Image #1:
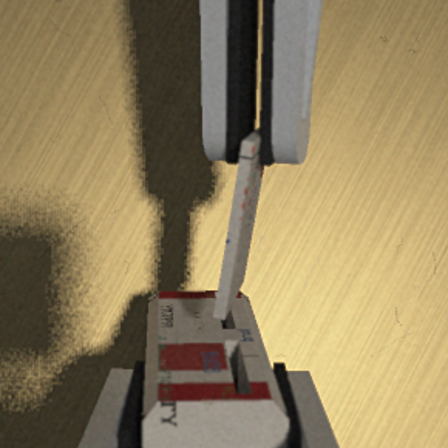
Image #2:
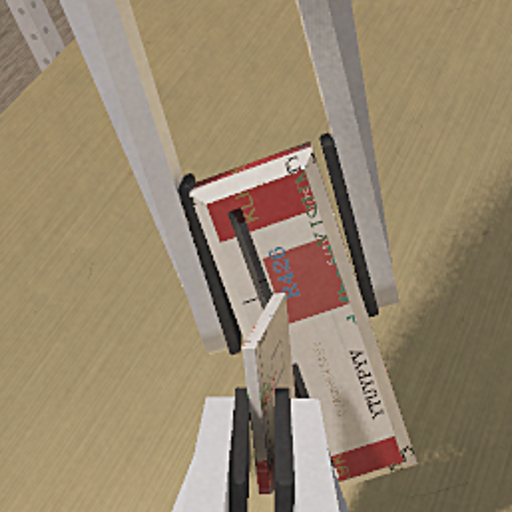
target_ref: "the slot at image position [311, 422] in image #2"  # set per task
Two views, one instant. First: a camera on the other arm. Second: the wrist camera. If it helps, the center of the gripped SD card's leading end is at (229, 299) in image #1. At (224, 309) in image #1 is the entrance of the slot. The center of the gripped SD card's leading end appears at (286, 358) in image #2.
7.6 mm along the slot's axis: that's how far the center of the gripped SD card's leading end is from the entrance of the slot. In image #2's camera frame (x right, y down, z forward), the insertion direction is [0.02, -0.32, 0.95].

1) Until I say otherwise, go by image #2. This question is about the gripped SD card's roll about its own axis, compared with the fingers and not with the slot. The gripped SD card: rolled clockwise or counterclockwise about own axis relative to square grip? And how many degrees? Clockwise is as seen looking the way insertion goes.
7° counterclockwise
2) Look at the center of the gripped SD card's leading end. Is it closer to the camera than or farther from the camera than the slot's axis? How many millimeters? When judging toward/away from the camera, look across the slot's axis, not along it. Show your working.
Image #2: leading end at (286, 358), slot at (311, 422)
Image #1: leading end at (229, 299), slot at (224, 309)
Let g be the gap along the axis, d the offset away from image #2's camera, and s the offset to the right in image #2
s ≈ -4.0 mm
In image #2 it looks -11.9 mm out along the axis: 0.36 g + 0.93 d + 0.03 s = -11.9
In image #1 it looks 2.0 mm out along the axis: 0.95 g + 0.32 d + 0.06 s = 2.0
Solving: g = 7.6 mm, d = -15.6 mm
So: 15.6 mm closer
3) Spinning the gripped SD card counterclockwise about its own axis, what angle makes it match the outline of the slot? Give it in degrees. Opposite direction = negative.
14
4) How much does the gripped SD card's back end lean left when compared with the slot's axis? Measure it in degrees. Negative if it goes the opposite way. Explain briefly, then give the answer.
Leading end at (286, 358)
30 mm back along its center line: (259, 418)
If it were straight, that would be at (287, 416)
The difference has a component of 28.2 px left
At about 6.56 px/mm, that's 28.2 / 6.56 = 4.3 mm
Its back end leans asin(4.3 / 30) = 8° that way, so its leading end points right
So: 8
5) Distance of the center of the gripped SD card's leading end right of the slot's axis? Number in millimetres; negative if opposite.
-4.0
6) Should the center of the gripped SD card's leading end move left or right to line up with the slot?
Right
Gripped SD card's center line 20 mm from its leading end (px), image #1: (246, 198)
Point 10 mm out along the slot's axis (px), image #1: (225, 264)
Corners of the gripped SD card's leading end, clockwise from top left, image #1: (233, 280), (243, 282), (224, 320), (213, 318)
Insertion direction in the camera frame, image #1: [-0.01, 0.95, 0.32]
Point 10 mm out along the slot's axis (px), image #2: (313, 442)
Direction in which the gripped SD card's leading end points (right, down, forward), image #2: [0.17, -0.32, 0.93]
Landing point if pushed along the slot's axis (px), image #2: (285, 345)
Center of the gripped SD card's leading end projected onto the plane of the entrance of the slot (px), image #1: (228, 336)
